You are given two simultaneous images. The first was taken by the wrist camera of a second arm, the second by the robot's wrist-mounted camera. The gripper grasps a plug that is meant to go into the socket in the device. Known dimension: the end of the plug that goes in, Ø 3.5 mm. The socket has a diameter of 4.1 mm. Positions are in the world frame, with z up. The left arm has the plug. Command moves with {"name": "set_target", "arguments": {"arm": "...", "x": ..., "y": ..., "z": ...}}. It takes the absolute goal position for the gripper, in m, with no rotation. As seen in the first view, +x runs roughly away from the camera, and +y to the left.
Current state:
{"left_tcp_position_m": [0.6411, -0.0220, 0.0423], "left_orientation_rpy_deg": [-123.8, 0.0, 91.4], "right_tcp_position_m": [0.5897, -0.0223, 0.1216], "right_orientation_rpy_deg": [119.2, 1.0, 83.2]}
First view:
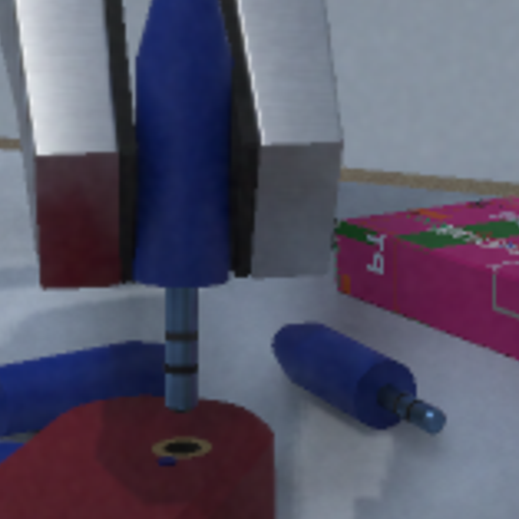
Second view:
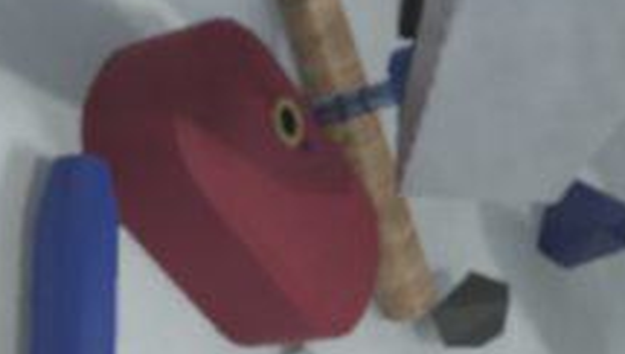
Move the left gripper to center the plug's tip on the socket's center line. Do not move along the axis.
{"name": "set_target", "arguments": {"arm": "left", "x": 0.6412, "y": -0.0220, "z": 0.0423}}
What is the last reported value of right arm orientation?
[119.2, 1.0, 83.2]
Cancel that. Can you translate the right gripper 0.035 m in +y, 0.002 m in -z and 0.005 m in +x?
{"name": "set_target", "arguments": {"arm": "right", "x": 0.5947, "y": 0.0127, "z": 0.1196}}
